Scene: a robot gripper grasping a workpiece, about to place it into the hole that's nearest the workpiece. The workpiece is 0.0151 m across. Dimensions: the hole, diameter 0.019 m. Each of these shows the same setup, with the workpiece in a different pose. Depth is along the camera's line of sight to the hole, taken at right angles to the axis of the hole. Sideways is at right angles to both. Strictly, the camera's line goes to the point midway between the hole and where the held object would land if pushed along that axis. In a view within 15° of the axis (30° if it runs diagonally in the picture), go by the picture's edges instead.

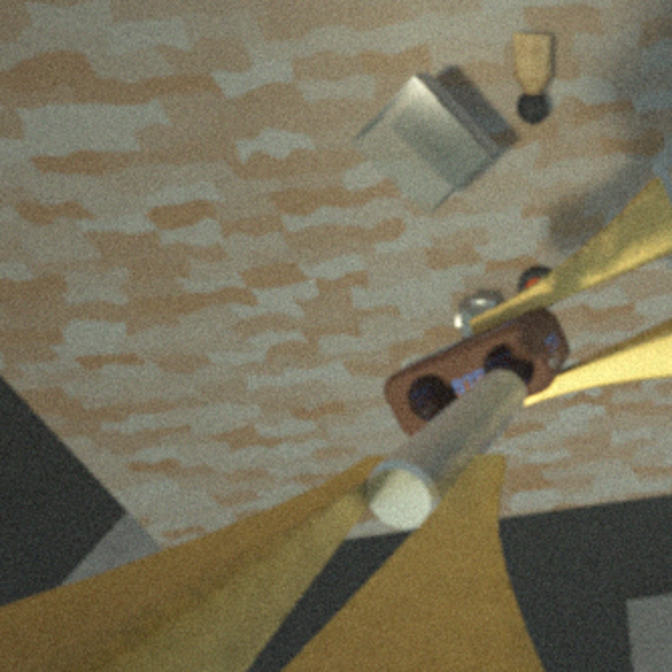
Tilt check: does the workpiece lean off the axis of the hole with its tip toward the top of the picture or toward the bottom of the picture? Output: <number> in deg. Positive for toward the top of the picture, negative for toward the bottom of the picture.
3

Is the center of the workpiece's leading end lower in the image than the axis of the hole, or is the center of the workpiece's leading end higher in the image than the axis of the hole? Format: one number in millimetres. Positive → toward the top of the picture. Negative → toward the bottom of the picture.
0.2

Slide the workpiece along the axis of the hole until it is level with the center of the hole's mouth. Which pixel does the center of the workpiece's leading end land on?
[525, 367]

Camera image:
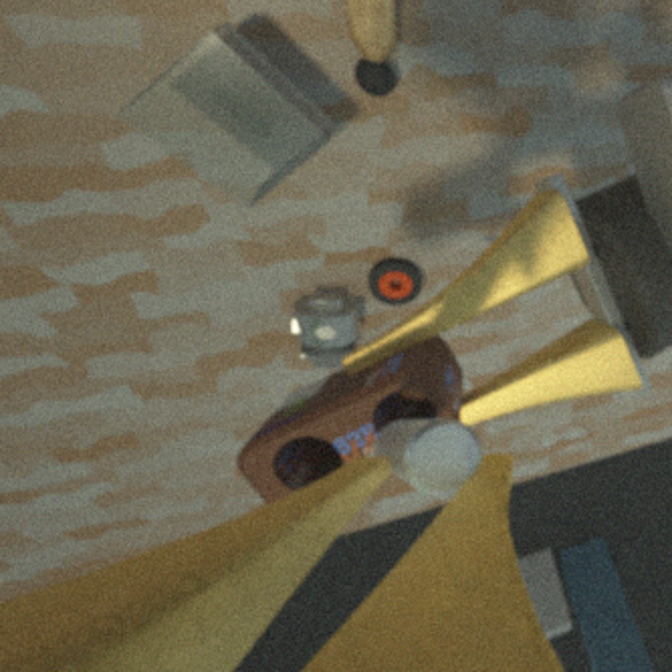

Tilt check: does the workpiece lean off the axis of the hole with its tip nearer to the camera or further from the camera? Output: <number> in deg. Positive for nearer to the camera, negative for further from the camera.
-27

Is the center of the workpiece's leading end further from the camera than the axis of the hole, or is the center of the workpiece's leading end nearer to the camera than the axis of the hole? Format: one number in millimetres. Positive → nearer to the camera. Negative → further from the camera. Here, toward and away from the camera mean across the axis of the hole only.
-2.9

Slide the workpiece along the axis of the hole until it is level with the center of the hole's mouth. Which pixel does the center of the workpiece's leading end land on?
[407, 427]

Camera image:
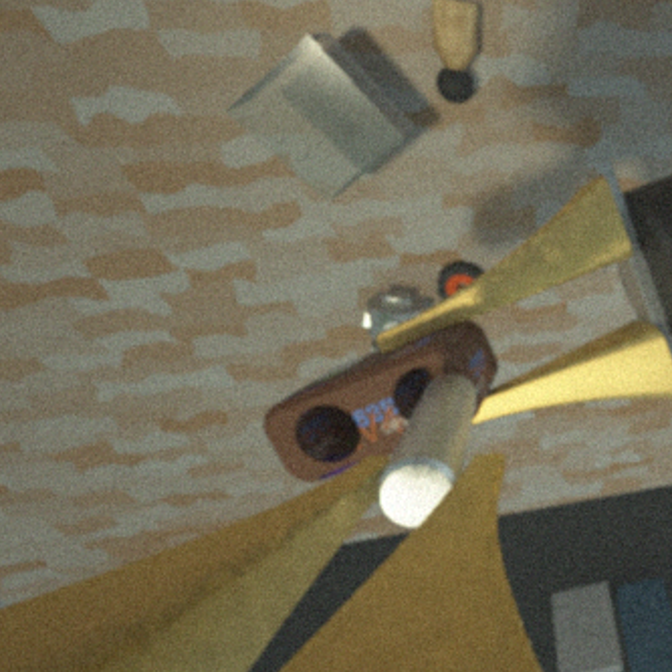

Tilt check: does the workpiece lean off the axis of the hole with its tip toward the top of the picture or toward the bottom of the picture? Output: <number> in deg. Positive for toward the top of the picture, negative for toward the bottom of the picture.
0

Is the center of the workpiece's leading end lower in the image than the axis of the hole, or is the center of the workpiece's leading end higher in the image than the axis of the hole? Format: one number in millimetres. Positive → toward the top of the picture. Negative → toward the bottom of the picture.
0.4

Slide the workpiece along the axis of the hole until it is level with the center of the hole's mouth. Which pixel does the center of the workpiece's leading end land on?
[452, 394]

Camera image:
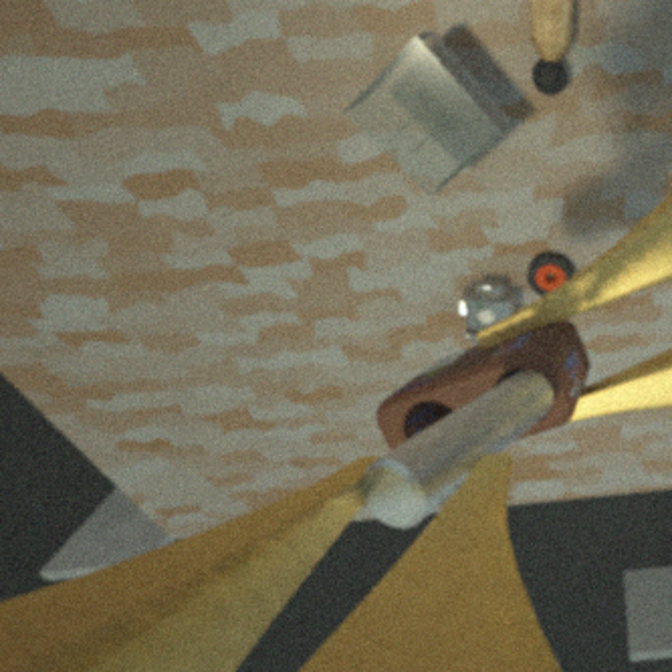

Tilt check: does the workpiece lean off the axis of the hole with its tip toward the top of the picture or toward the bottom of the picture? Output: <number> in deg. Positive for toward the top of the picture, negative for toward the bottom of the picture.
0

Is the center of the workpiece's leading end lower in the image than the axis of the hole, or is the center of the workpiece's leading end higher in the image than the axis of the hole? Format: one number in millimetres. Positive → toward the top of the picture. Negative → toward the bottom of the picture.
2.4

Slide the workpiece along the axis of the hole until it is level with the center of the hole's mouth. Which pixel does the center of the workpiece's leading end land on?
[534, 390]

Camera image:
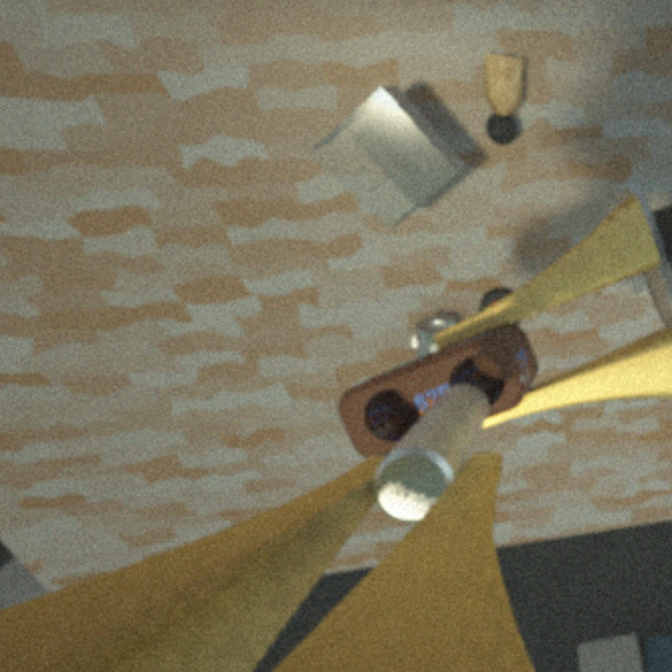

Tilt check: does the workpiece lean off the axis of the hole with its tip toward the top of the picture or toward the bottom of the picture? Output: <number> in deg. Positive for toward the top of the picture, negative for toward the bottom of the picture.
0

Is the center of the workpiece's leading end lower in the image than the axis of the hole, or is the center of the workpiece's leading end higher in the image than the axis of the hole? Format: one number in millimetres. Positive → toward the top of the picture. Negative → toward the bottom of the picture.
-3.0

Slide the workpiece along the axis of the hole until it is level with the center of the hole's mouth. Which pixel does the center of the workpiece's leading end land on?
[479, 391]

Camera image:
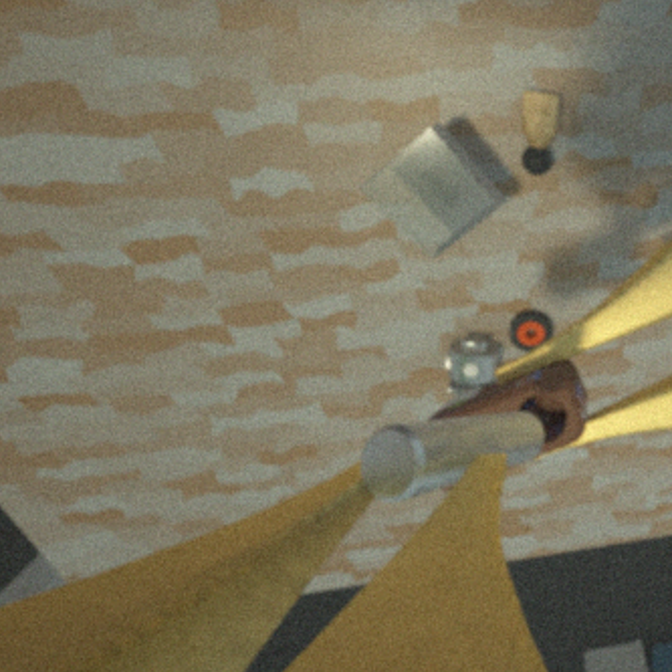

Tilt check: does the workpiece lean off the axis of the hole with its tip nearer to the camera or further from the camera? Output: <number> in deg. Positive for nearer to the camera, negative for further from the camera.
-5

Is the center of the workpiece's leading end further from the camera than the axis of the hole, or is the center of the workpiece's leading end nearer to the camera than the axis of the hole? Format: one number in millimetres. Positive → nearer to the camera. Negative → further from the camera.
2.9

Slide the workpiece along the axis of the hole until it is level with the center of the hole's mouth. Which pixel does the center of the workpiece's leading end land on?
[535, 408]

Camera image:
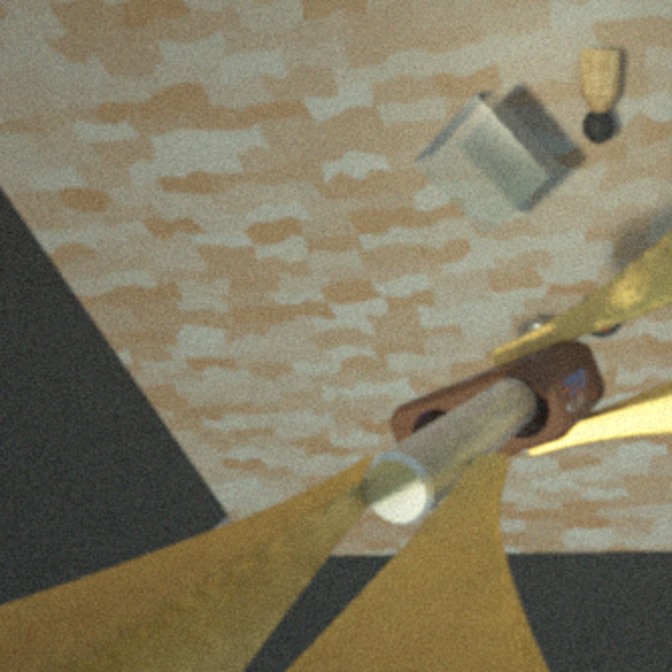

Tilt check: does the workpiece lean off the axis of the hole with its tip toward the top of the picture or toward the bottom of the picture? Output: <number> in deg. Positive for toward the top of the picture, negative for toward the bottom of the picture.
2

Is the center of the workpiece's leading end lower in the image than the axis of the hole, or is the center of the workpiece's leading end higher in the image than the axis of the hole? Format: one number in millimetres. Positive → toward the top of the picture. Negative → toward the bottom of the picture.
3.3

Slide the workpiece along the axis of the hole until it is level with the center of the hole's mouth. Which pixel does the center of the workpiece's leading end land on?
[518, 398]

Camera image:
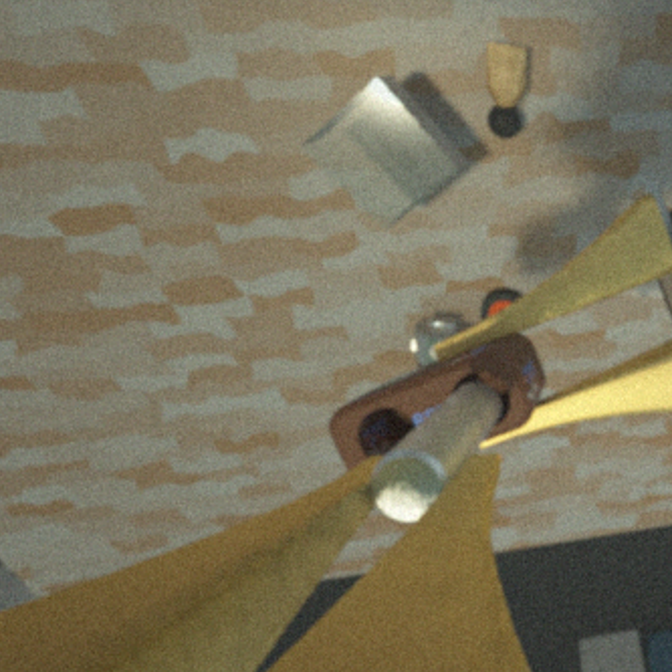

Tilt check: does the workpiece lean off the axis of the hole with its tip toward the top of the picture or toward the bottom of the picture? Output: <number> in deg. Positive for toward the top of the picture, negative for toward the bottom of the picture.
0

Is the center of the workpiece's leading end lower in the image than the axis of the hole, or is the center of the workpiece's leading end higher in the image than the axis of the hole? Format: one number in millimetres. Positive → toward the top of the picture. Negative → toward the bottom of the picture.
0.0

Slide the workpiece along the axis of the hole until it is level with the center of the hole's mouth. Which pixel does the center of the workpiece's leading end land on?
[480, 400]
